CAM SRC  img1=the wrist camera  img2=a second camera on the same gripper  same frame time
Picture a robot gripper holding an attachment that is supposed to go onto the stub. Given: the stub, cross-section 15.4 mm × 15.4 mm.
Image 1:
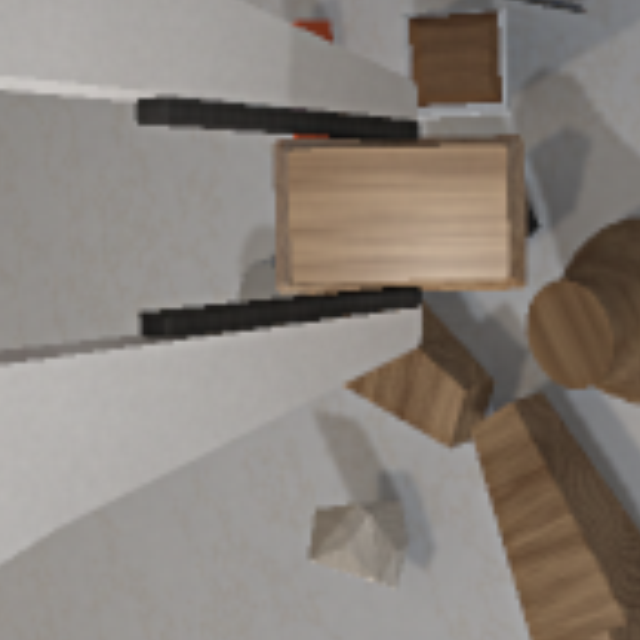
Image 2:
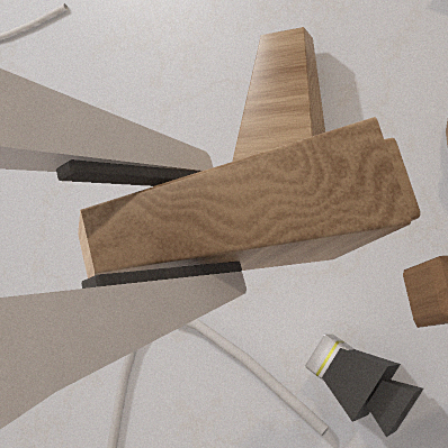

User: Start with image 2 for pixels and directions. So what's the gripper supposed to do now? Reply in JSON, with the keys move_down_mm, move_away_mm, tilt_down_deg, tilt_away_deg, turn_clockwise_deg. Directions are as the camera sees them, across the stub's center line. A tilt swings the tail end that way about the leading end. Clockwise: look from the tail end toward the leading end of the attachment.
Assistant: {"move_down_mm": 26.4, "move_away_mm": 4.9, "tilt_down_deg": -7, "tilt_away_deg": -2, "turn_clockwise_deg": -2}
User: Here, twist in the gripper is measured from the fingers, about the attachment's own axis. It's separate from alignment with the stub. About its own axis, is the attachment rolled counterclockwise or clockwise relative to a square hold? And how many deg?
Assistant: 0 degrees
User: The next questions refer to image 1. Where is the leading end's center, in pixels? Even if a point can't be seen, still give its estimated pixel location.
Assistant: (399, 214)
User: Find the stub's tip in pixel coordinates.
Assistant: (455, 59)
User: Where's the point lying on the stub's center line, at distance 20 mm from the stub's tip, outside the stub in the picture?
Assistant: (455, 56)
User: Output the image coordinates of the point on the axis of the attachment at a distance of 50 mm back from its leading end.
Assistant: (398, 214)
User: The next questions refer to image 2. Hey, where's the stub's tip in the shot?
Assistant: (421, 293)
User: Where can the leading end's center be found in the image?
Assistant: (387, 188)
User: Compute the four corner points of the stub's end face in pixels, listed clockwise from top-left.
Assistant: (402, 276), (429, 266), (441, 312), (413, 319)
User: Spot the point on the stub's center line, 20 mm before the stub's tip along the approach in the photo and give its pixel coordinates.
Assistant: (350, 302)
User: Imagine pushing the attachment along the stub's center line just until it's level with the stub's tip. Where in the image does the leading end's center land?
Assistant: (421, 186)
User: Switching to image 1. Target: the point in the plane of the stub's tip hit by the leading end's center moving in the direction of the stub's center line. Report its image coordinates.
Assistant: (402, 207)
